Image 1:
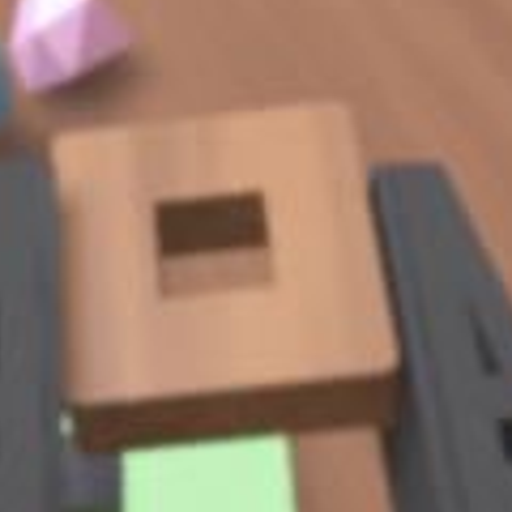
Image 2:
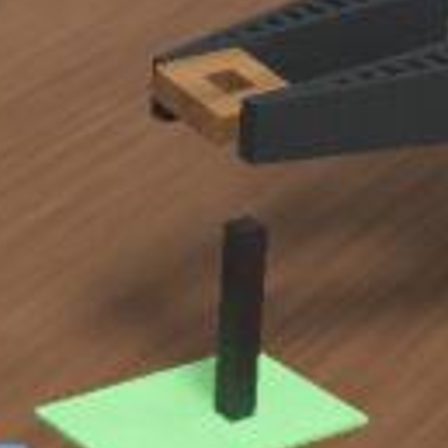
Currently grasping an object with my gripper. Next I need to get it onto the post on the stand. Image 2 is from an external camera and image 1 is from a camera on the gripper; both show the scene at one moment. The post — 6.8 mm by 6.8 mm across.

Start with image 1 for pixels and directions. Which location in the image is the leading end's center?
(222,300)
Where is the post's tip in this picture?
(84,469)
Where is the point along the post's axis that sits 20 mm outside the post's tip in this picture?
(96,331)
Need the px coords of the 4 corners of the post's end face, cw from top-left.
(45,430), (124,432), (126,509), (44,507)
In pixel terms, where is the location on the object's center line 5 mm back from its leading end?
(215,261)
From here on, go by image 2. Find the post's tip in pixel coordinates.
(246,224)
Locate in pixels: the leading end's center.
(223,110)
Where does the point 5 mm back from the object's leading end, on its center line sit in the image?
(227,90)
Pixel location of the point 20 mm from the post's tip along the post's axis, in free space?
(251,139)
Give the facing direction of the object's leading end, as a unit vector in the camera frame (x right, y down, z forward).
[-0.11, 0.83, 0.54]
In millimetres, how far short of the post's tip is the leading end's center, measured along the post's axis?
23.8 mm
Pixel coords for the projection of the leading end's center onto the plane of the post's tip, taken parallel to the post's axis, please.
(217,210)
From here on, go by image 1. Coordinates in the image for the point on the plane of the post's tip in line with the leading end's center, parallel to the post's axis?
(196,466)
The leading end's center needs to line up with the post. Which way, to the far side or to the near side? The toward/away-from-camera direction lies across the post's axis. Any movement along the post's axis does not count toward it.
near side
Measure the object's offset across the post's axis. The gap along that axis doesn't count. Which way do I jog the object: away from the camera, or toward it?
toward
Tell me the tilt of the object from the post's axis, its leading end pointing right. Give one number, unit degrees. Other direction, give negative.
+11
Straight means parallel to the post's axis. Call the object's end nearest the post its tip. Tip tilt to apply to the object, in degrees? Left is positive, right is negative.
+11°
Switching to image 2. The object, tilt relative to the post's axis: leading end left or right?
left
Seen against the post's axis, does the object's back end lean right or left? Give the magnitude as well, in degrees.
7° right
